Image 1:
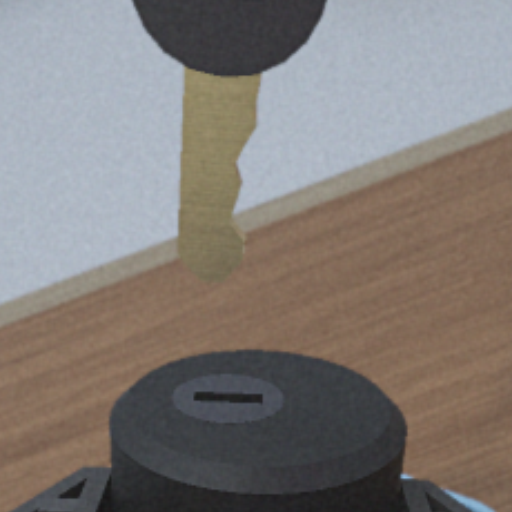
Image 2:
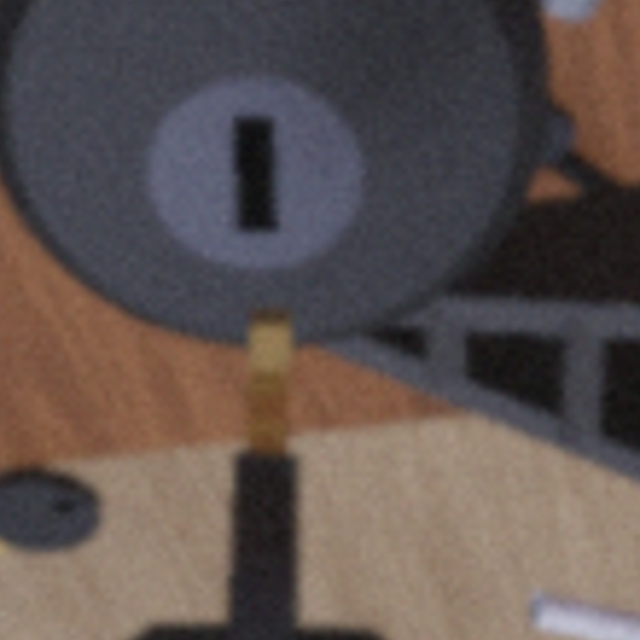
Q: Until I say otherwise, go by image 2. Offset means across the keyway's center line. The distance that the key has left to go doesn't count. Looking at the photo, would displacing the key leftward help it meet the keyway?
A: Yes

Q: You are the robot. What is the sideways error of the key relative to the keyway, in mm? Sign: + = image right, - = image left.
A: +1.8 mm

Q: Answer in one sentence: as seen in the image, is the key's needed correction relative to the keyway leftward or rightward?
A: Its needed correction is leftward.

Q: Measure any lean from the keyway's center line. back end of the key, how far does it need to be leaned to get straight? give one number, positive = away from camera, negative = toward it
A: +3°

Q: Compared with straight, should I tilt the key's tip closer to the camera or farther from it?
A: Closer to the camera.

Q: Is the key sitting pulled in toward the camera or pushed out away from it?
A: Pushed out away from the camera, 2.0 mm.

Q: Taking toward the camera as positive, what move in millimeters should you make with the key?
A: 2.0 mm

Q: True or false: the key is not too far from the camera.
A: False
